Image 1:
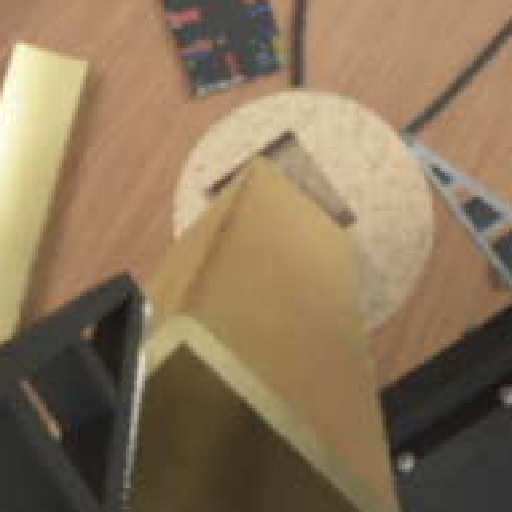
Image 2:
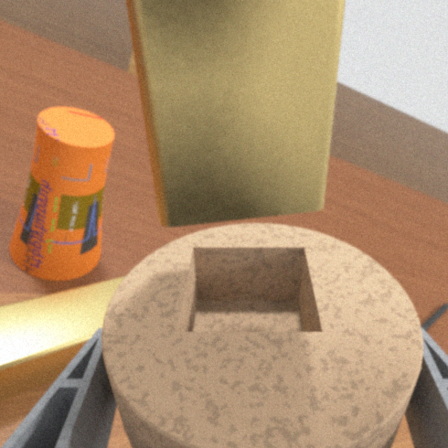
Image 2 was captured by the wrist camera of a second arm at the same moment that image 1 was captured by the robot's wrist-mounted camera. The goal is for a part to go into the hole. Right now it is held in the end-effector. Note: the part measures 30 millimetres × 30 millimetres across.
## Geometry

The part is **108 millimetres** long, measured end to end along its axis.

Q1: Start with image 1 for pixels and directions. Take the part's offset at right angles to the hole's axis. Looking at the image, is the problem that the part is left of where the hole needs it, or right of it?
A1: It's left of it.
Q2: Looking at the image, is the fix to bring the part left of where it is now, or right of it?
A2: The fix is to bring it right.
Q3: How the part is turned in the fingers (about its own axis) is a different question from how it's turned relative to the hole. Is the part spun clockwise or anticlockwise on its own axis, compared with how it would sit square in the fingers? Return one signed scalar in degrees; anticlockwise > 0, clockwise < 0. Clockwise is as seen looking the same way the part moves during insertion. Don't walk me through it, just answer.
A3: +21
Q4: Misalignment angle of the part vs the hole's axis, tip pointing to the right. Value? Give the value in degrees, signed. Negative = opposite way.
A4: +1
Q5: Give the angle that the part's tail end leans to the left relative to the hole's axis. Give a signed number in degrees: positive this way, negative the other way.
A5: +1
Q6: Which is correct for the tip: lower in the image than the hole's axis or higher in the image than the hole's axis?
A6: Lower
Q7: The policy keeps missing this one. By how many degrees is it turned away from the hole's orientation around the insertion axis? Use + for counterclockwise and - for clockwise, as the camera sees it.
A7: 11°
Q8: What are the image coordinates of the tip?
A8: (262, 239)
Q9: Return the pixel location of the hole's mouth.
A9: (278, 206)
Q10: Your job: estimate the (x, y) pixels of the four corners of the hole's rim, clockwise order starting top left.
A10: (199, 193), (290, 128), (358, 220), (266, 284)
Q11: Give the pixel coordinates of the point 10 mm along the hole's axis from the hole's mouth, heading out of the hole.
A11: (277, 214)
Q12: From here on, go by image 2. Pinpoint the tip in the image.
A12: (232, 182)
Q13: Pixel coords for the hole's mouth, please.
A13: (249, 283)
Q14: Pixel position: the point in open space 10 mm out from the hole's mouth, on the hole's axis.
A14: (249, 250)
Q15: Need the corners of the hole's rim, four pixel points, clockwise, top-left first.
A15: (193, 247), (304, 247), (322, 331), (176, 331)
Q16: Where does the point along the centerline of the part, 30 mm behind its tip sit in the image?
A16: (226, 18)
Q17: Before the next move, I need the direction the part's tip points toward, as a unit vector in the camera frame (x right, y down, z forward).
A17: [0.01, 0.84, 0.54]
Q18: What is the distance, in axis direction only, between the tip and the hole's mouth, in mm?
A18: 27 mm
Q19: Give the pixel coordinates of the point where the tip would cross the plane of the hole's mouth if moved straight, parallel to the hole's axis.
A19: (234, 283)
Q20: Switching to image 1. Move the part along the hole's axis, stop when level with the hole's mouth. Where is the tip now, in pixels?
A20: (267, 214)
